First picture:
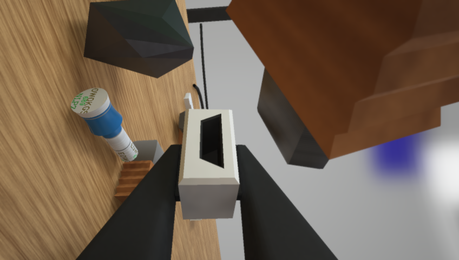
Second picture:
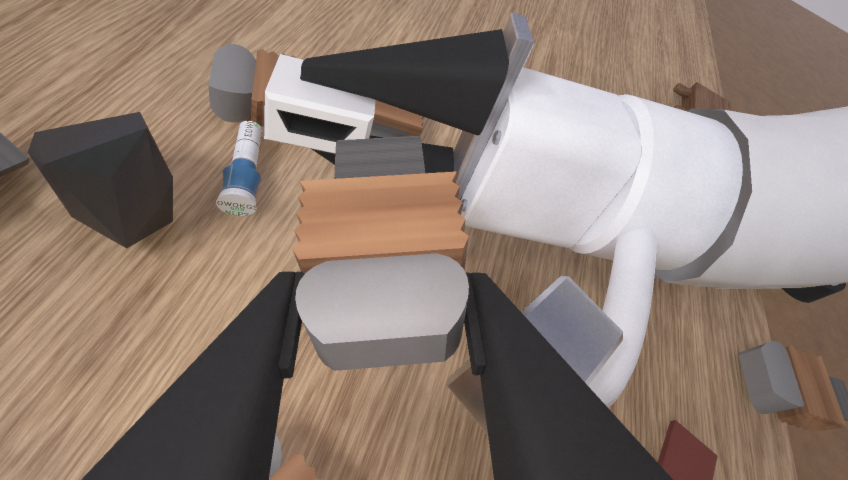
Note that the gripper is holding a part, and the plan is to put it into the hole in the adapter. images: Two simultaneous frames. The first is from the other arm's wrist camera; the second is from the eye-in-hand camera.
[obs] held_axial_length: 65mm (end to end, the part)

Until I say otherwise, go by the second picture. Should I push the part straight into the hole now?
Not yet. Swing the part's back end 5° left and 2° toward the camera, pivoting on its tip. Roll it 16° clockwise, as seen from its back end. Shift the part 21 mm left and 17 mm away from the camera. Then push it straight in.
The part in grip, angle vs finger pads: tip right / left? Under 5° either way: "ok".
ok
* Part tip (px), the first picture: (282,132)
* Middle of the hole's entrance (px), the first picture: (211,138)
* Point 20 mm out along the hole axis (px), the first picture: (212,95)
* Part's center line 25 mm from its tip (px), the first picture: (314,39)
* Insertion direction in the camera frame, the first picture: [-0.08, 0.69, 0.72]
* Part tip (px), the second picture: (379,146)
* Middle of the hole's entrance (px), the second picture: (316,128)
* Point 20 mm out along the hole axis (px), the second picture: (307,164)
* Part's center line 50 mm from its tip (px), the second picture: (385,290)
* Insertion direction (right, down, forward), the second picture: [-0.02, -0.75, 0.66]
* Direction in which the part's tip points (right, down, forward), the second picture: [-0.09, -0.79, 0.61]
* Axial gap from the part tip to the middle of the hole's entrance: 25 mm
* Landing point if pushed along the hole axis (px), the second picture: (383,100)
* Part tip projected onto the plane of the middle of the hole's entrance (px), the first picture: (264,185)
